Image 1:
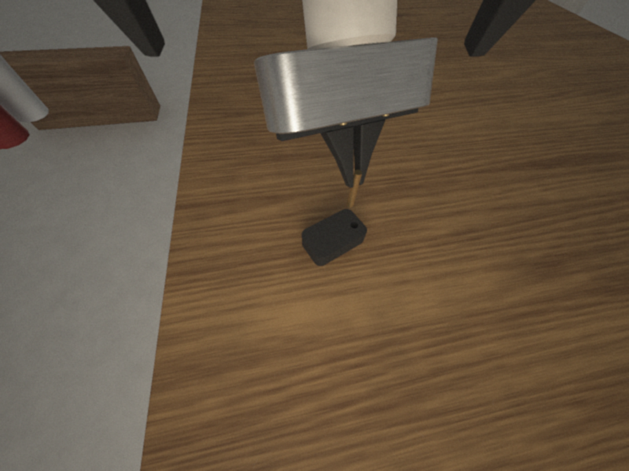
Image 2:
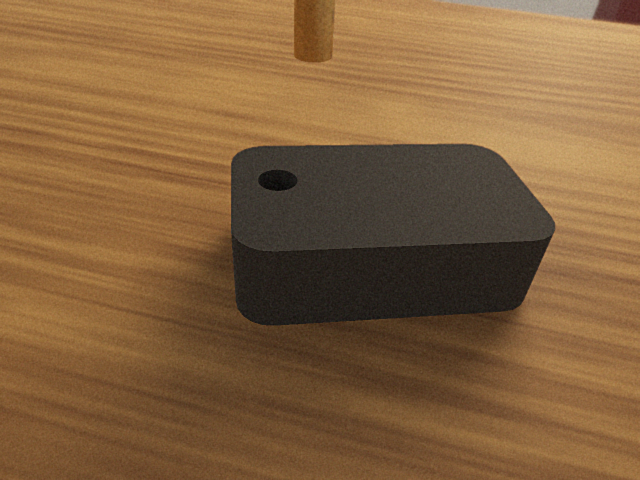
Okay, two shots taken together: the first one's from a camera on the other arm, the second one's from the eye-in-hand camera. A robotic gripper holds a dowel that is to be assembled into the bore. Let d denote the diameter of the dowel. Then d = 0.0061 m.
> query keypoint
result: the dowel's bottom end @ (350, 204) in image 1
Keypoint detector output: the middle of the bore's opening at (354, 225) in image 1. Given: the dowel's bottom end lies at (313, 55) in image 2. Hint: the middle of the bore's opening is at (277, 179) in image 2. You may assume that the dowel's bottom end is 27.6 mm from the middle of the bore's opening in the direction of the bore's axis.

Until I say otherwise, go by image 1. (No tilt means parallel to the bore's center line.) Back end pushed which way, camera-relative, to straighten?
Toward the camera.

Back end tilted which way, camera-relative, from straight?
Away from the camera.

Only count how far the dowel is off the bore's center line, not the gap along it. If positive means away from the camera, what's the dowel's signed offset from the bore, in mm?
+1 mm

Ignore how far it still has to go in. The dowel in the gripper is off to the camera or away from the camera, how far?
Away from the camera, 1 mm.
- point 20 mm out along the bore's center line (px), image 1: (357, 213)
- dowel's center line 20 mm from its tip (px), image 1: (353, 189)
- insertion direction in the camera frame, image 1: [-0.03, 0.53, 0.85]
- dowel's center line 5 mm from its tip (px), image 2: (314, 22)
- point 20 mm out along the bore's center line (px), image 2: (278, 83)
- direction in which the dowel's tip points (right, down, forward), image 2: [-0.04, 0.77, 0.64]
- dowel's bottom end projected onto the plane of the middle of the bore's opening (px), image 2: (305, 200)
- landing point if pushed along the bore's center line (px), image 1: (345, 222)
